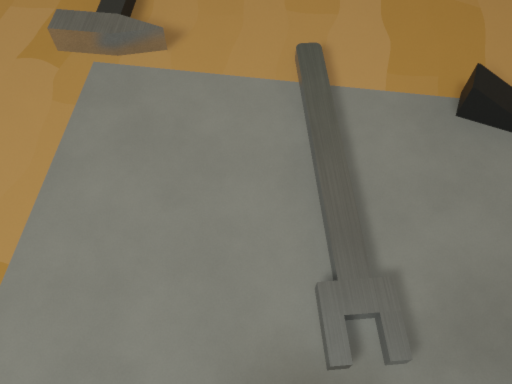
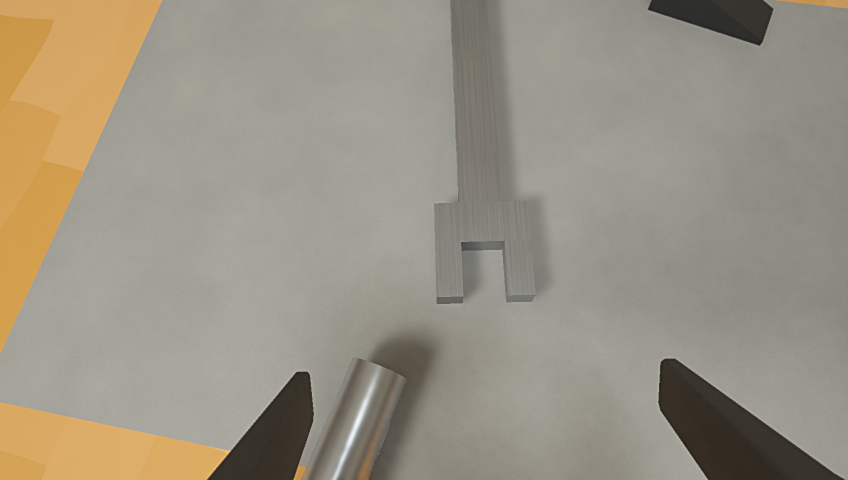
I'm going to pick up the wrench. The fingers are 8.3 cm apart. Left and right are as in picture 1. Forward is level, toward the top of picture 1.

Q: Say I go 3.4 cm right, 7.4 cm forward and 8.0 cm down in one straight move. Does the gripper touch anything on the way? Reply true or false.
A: false
